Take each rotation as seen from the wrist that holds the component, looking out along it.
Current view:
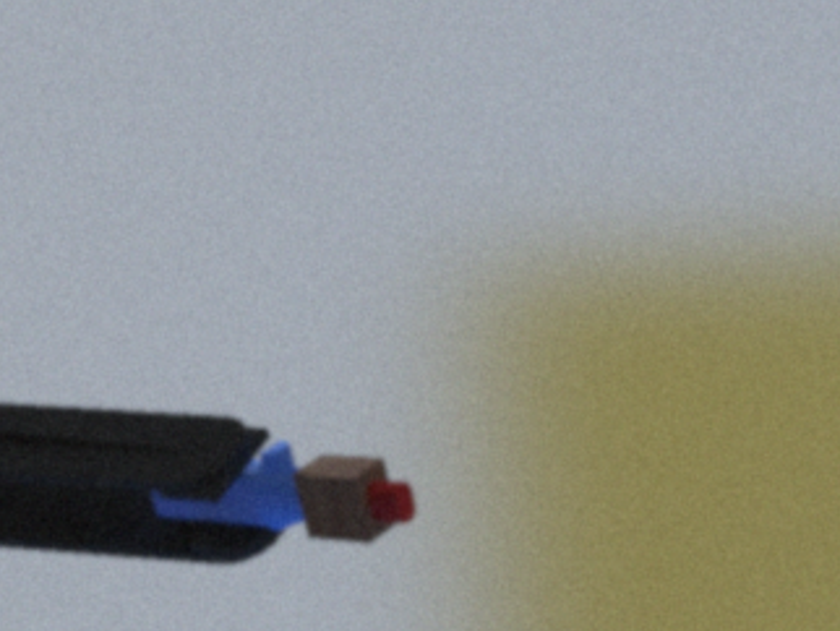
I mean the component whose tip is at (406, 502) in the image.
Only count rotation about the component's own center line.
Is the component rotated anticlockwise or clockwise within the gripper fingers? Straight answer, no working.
anticlockwise
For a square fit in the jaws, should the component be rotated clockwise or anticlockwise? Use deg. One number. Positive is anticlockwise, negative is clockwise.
-18
